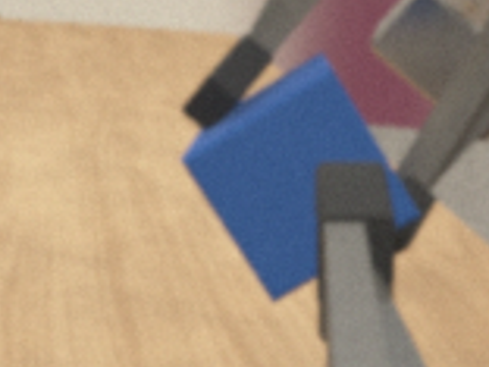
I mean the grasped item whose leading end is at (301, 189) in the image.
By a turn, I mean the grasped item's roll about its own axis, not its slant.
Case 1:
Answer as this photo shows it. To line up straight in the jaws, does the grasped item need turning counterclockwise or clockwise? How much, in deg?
counterclockwise, 17.7°
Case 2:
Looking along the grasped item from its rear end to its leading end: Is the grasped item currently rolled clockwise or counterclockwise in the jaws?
counterclockwise
